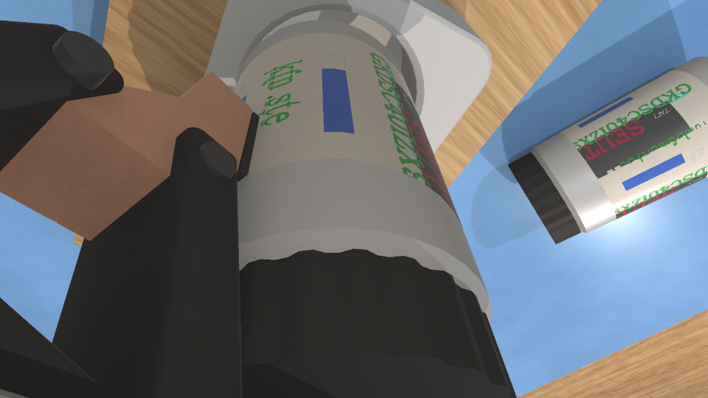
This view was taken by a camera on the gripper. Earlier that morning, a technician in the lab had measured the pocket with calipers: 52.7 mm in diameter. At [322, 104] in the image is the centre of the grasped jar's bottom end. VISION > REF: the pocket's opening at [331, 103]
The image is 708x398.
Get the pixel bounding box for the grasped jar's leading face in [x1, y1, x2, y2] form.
[244, 26, 397, 166]
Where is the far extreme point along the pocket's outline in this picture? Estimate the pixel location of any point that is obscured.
[334, 173]
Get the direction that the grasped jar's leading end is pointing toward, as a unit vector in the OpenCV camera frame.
[-0.07, -0.64, 0.76]
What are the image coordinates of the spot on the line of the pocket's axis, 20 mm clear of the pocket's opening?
[333, 138]
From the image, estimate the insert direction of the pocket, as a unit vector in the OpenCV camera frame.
[-0.07, -0.64, 0.76]
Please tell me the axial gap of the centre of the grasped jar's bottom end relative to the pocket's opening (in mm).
8.4 mm
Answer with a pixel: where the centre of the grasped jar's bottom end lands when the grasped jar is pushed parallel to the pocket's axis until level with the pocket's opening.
[322, 91]
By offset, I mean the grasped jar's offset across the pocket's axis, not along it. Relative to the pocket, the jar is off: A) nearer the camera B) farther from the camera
A
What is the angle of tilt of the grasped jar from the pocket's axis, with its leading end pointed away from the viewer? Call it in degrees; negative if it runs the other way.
0.0
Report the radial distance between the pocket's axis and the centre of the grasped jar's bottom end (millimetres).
4.8 mm
